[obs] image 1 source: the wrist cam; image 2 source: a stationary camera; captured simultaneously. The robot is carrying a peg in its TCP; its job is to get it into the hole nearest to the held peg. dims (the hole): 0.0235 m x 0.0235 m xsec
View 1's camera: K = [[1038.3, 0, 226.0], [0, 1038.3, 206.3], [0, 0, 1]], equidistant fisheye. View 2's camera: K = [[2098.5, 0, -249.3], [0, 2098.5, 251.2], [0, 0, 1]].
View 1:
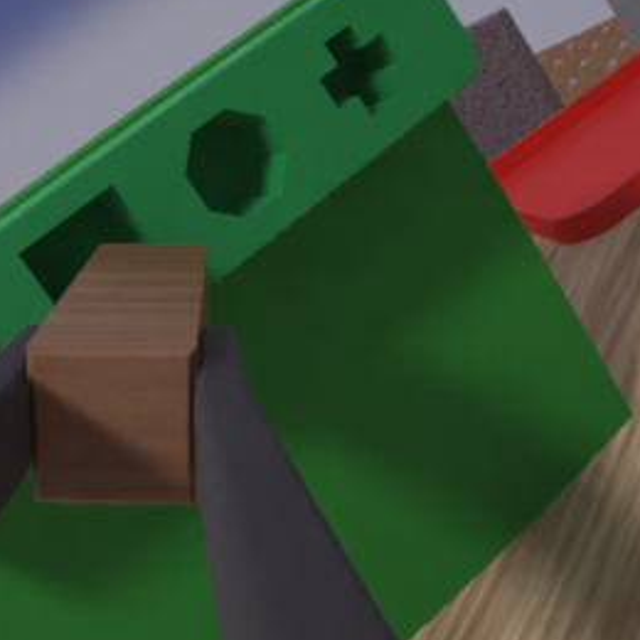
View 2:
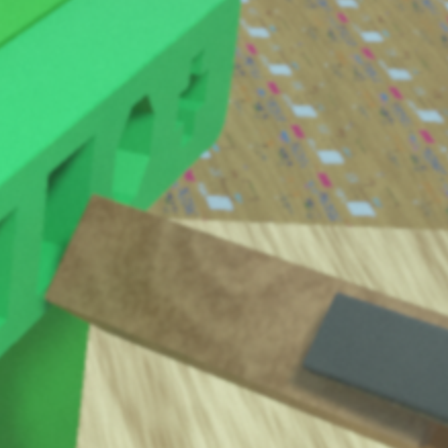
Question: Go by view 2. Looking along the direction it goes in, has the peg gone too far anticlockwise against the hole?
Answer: No
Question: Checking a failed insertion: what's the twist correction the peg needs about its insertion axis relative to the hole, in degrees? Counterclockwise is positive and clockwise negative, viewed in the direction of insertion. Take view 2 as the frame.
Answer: 35°
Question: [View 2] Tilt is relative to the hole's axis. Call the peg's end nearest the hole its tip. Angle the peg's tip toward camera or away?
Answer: toward
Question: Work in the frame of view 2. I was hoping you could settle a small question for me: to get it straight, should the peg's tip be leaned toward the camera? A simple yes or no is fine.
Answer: Yes
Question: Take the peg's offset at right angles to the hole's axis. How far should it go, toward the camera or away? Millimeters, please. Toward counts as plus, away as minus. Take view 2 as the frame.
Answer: +8.6 mm
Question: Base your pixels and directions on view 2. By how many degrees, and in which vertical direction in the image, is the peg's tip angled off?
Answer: 6° up
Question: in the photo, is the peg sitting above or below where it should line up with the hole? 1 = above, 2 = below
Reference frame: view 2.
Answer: 2
